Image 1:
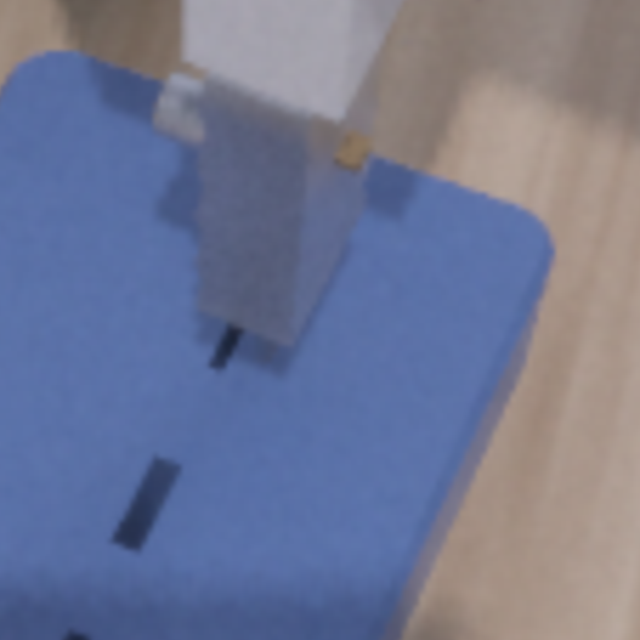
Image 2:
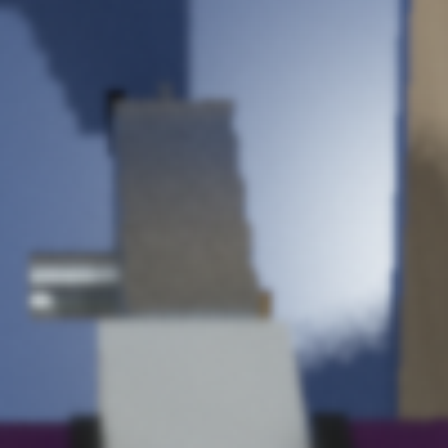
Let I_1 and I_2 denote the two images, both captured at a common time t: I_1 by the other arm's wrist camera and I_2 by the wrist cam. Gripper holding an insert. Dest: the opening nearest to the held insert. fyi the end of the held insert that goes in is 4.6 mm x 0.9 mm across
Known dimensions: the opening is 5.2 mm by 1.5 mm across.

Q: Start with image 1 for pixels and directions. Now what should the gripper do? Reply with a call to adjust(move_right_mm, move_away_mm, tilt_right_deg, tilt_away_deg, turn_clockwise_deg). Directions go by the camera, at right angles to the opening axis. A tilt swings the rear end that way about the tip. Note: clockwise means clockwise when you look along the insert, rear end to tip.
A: adjust(-3.8, -0.1, 1, 6, -2)

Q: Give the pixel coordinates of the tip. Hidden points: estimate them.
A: (273, 344)

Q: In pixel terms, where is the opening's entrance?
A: (227, 344)

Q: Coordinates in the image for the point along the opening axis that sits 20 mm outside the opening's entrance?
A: (239, 174)

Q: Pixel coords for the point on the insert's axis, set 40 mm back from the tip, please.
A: (299, 11)

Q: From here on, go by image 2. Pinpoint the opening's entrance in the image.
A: (116, 123)

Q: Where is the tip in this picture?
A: (164, 107)

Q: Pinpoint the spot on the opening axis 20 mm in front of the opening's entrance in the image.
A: (117, 233)

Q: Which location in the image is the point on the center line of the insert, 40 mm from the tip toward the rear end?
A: (192, 411)

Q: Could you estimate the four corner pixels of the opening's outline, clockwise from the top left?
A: (105, 90), (125, 89), (127, 156), (107, 156)

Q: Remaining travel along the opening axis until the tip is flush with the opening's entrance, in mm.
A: 0.4 mm

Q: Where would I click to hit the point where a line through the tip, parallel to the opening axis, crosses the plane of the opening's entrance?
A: (164, 105)

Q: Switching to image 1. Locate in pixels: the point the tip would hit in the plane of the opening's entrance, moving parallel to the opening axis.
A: (273, 347)

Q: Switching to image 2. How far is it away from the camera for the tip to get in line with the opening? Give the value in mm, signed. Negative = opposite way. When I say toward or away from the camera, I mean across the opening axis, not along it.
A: 1.3

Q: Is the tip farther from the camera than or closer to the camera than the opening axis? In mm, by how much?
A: Closer, 1.3 mm

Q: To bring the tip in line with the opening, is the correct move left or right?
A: Left

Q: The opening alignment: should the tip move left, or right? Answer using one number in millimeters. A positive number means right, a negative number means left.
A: -3.6
